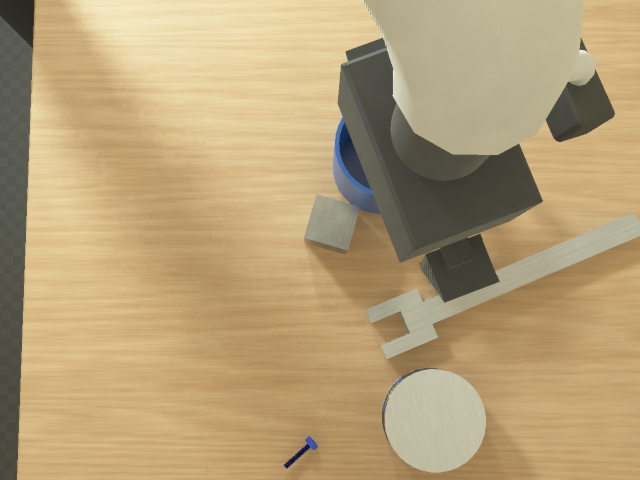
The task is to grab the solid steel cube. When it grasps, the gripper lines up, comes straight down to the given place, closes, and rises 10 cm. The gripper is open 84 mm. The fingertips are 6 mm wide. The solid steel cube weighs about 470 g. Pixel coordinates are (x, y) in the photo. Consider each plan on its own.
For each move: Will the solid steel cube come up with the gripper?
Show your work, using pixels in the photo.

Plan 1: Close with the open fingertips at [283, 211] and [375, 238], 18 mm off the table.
Way in: clear.
The fingers overlap it by 21 mm from their tips.
Width at the pads: 38 mm
Once gripped, the pads press on it head-on.
Weight: about 470 g
Center of mass: [331, 225], 1 mm horizontally from the middle of where it's gripped
The pads can hold that.
Answer: Yes.

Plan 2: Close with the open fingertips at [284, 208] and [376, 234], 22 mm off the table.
Way in: clear.
The fingers overlap it by 17 mm from their tips.
Width at the pads: 38 mm
Once gripped, the pads press on it head-on.
Weight: about 470 g
Center of mass: [331, 225], 3 mm horizontally from the middle of where it's gripped
The pads can hold that.
Answer: Yes.

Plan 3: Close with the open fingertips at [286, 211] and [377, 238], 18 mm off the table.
Way in: clear.
The fingers overlap it by 21 mm from their tips.
Width at the pads: 38 mm
Once gripped, the pads press on it head-on.
Weight: about 470 g
Center of mass: [331, 225], 1 mm horizontally from the middle of where it's gripped
The pads can hold that.
Answer: Yes.

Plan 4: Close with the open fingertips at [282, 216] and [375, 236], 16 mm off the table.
Way in: clear.
The fingers overlap it by 24 mm from their tips.
Width at the pads: 38 mm
Once gripped, the pads press on it head-on.
Weight: about 470 g
Center of mass: [331, 225], 2 mm horizontally from the middle of where it's gripped
The pads can hold that.
Answer: Yes.

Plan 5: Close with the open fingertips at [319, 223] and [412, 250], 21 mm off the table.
Way in: a finger hits the solid steel cube at [319, 217].
Answer: No.

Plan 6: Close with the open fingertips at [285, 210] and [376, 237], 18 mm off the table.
Way in: clear.
The fingers overlap it by 21 mm from their tips.
Width at the pads: 38 mm
Once gripped, the pads press on it head-on.
Weight: about 470 g
Center of mass: [331, 225], 1 mm horizontally from the middle of where it's gripped
The pads can hold that.
Answer: Yes.
